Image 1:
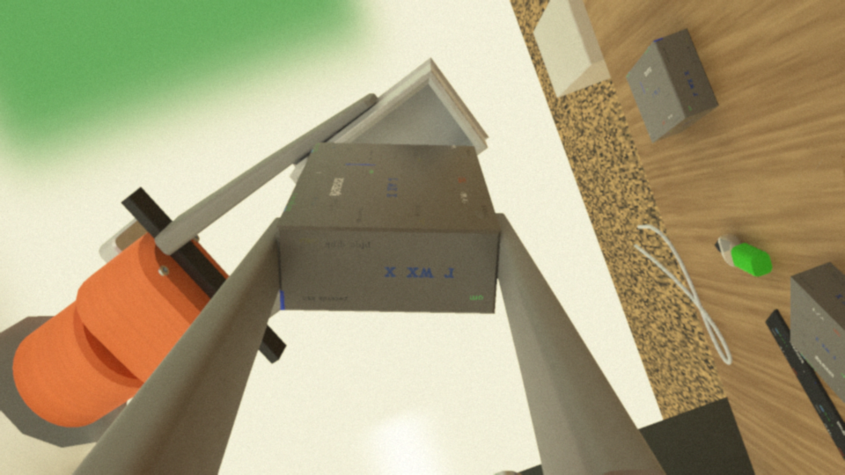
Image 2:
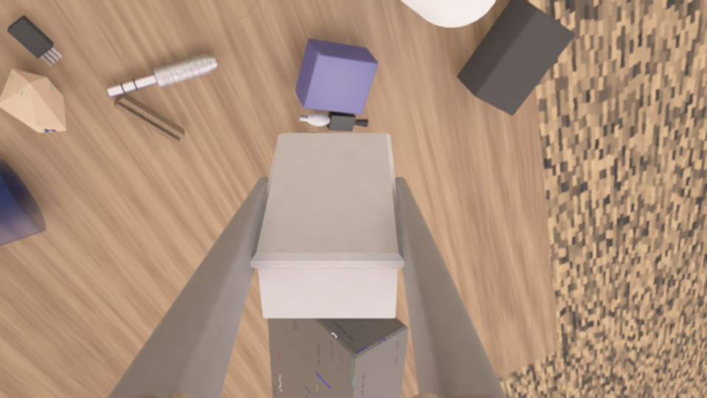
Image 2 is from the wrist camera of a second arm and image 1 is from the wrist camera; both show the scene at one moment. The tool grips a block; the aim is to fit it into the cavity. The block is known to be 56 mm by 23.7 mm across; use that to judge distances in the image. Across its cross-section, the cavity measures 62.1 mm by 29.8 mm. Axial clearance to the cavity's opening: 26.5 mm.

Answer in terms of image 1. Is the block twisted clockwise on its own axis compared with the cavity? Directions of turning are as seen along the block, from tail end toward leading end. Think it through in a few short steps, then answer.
Across its leading end, its midline runs from (319, 173) to (470, 177)
Matched to the cavity, that would run from (336, 218) to (456, 130)
So it's rolled about 38° clockwise
=> yes

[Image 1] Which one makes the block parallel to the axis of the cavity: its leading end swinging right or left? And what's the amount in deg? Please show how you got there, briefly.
Leading end at (394, 175)
50 mm back along its center line: (391, 225)
If it were straight, that would be at (389, 220)
The difference has a component of 2.3 px right
At about 3.37 px/mm, that's 2.3 / 3.37 = 0.7 mm
Its tail end leans asin(0.7 / 50) = 1° that way, so its leading end points left
=> right, 1°

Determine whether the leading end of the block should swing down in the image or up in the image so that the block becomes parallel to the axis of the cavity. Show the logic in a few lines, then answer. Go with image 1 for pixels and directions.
Leading end at (394, 175)
50 mm back along its center line: (391, 225)
If it were straight, that would be at (389, 220)
The difference has a component of 4.6 px down in the image
At about 3.19 px/mm, that's 4.6 / 3.19 = 1.4 mm
Its tail end leans asin(1.4 / 50) = 2° that way, so its leading end points up in the image
=> down

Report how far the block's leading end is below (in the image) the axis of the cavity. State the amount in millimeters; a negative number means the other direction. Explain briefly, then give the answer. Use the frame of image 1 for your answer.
Leading end at (394, 175), cavity at (388, 162)
Gap along the axis ≈ 26.5 mm
Pushed straight in, it lands at (397, 157)
Its miss has a component of 5.0 px up in the image
Scale that way ≈ 2.47 px/mm
Offset = 5.0 / 2.47 = 2.0 mm
=> -2.0

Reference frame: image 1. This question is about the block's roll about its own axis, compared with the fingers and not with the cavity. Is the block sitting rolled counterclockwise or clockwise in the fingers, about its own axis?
clockwise
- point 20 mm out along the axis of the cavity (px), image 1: (385, 176)
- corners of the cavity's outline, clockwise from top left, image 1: (303, 179), (428, 84), (473, 146), (350, 235)
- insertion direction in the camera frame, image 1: [0.00, -0.35, 0.94]
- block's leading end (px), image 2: (332, 295)
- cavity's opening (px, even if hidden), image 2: (332, 244)
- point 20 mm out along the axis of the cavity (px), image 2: (333, 289)
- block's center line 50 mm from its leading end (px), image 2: (331, 388)
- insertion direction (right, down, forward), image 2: [0.00, -0.84, -0.54]
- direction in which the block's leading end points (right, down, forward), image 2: [0.03, -0.84, -0.54]
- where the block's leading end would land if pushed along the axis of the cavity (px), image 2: (331, 237)

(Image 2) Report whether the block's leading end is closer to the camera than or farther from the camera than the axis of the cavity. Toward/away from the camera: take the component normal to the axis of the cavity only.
farther
